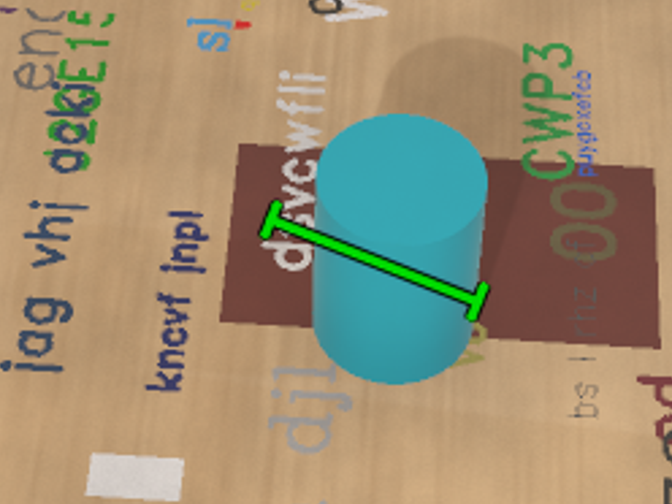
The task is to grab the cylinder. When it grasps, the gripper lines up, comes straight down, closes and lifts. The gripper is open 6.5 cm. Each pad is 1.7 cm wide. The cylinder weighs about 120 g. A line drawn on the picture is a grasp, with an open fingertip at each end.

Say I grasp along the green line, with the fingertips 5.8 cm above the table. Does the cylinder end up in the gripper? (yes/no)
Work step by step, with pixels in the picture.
Open fingertips: (271, 219) and (477, 301)
Way in: clear.
The fingers overlap it by 0.9 cm from their tips.
They meet a corner or a slope.
That's too steep for friction to hold.
Answer: no
